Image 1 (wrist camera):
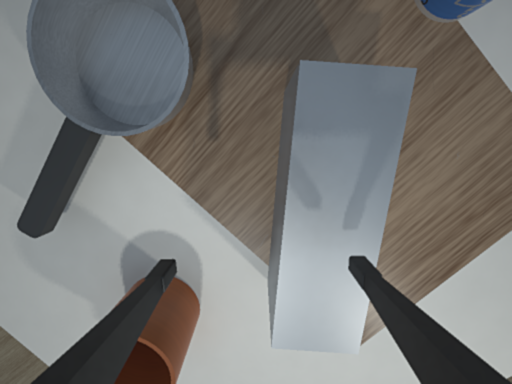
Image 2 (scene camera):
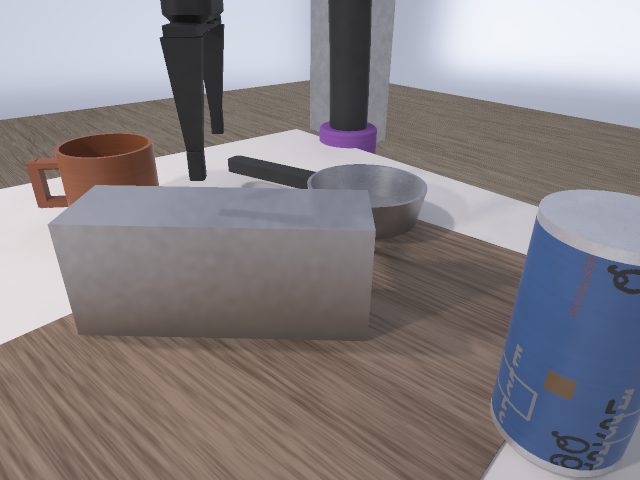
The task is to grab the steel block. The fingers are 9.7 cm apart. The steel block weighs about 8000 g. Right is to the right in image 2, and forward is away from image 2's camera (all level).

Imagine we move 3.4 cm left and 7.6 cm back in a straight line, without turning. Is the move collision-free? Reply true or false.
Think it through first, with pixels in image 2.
Path of the gripper's tip: (209, 152) to (122, 191)
Height above the table: 10.3 cm to 10.3 cm
Nothing is in the way.
Answer: true
